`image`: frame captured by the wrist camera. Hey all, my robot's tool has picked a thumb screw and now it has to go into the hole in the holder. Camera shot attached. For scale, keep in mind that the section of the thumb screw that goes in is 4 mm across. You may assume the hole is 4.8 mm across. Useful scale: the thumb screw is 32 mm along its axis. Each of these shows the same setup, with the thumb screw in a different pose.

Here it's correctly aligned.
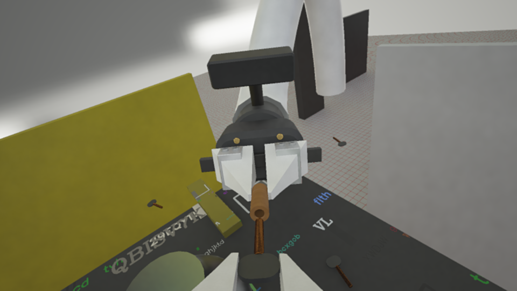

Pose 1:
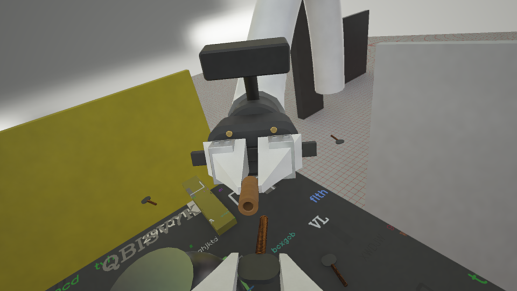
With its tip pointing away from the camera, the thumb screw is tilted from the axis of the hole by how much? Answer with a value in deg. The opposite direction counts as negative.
-4
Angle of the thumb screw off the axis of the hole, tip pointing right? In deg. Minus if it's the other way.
4
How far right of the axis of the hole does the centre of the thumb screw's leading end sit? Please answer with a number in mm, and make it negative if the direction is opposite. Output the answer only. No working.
7.6
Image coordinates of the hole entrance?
(248, 206)
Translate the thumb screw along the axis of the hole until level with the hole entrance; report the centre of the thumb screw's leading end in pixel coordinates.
(264, 216)
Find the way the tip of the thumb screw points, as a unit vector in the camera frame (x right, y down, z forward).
[0.09, -0.37, 0.93]

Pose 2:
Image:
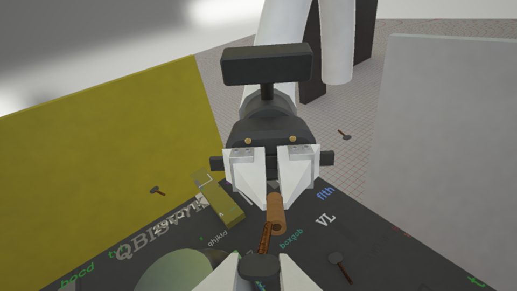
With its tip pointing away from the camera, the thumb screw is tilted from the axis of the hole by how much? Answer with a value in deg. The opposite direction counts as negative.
10
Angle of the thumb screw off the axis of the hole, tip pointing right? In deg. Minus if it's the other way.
8
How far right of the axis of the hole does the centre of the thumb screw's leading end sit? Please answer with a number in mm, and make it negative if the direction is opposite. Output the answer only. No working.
-3.7
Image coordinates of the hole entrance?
(276, 228)
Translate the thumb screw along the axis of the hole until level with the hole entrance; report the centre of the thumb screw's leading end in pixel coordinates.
(268, 221)
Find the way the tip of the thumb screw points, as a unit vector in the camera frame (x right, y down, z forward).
[0.17, -0.23, 0.96]

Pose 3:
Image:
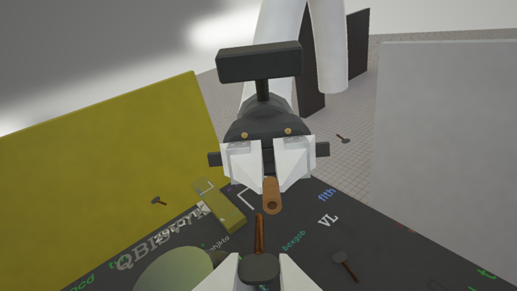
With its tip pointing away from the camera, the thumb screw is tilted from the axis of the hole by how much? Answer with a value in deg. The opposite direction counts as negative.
-7
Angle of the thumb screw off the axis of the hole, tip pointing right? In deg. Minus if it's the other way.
0
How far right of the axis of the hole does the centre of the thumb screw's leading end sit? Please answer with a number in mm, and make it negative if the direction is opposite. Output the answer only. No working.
-6.2
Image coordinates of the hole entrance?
(272, 206)
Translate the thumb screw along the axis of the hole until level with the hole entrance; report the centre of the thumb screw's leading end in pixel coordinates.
(259, 208)
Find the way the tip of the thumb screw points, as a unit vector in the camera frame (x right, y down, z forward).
[0.02, -0.42, 0.91]
